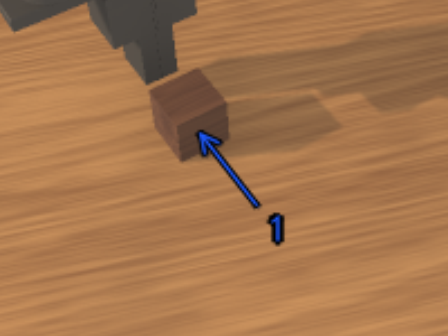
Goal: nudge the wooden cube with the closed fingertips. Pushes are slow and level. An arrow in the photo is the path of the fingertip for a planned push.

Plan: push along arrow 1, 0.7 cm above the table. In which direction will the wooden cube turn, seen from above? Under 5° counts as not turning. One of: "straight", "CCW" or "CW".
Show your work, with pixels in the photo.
The push goes from (256, 205) to (200, 134).
In the photo, it goes mostly up.
The center of mass is at (189, 115). Projected to the push's height, it's at (190, 121).
The push's line passes through the center of mass.
Pushing up, through the center of mass, slides it with almost no turn.
Answer: straight
